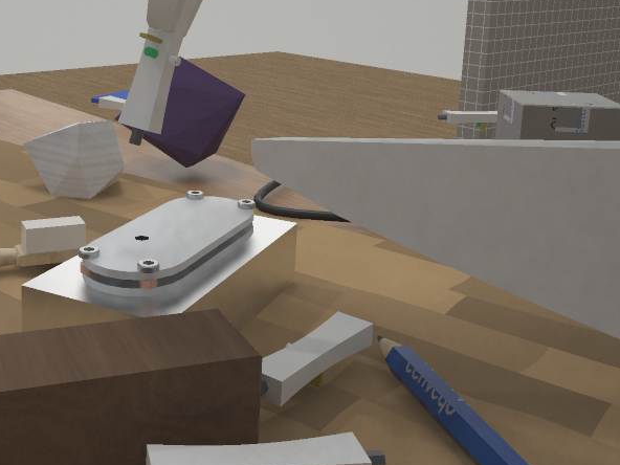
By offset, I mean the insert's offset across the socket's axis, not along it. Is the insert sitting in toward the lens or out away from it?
in

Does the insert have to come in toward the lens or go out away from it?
out

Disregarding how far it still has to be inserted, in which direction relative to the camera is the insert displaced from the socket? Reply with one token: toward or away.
toward

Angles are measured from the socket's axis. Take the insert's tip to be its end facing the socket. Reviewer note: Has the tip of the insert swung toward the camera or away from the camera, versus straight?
The tip has swung 11° toward the camera.

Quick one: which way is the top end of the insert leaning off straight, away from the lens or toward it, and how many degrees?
Away from the lens, 11°

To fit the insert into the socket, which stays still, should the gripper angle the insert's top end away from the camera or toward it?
Angle the top end 11 degrees toward the camera.

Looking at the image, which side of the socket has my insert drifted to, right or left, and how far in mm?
Left, 2.5 mm

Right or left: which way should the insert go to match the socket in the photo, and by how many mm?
Right, 2.5 mm

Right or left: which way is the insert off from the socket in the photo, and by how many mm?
Left, 2.5 mm

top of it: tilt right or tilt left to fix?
left

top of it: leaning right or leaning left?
right

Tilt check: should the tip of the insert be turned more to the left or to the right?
right
